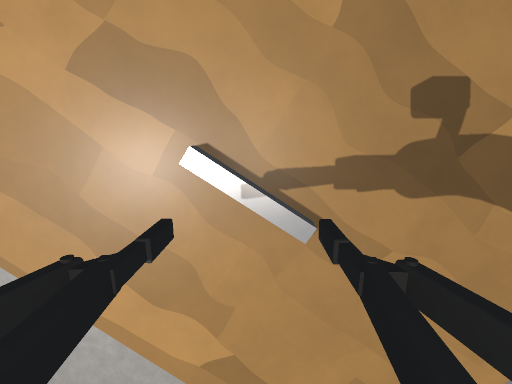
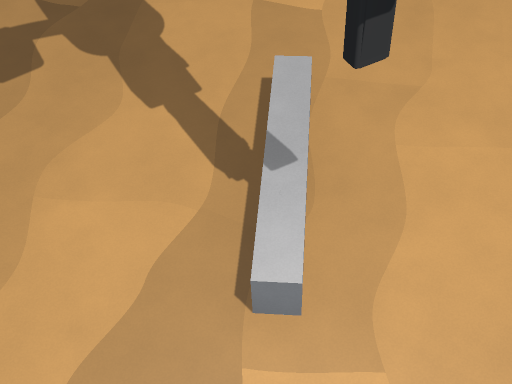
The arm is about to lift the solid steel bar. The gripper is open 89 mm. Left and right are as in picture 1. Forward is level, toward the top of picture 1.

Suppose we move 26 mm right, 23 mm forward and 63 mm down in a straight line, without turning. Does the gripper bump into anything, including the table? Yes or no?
No
